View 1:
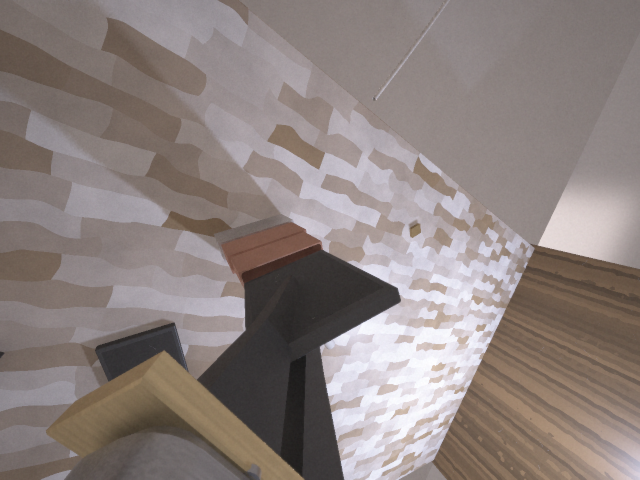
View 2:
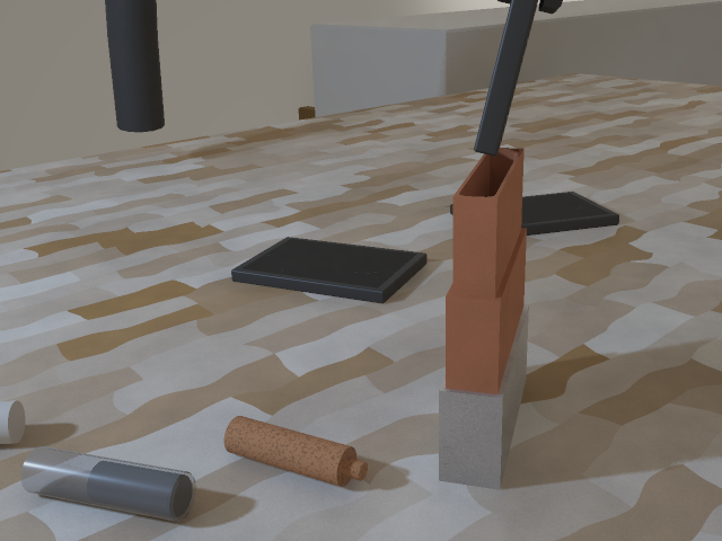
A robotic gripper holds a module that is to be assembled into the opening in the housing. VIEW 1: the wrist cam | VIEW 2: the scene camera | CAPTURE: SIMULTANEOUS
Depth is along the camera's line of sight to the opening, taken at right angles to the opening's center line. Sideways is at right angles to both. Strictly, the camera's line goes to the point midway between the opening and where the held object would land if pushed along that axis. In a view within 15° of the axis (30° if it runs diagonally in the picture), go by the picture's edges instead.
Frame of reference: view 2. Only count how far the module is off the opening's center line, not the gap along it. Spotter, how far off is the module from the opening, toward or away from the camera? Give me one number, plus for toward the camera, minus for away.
-2.6 mm
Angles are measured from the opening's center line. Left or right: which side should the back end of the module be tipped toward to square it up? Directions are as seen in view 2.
Left
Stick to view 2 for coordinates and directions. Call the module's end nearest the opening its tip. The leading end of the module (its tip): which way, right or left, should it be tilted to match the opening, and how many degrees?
Right, 13°
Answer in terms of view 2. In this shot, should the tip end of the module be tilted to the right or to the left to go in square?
It should be tilted to the right.
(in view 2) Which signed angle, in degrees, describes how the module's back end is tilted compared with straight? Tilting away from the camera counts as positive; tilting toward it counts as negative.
+8°
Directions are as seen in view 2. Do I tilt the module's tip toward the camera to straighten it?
No.
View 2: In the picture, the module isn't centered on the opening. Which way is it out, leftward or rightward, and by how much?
Leftward, 1.5 mm
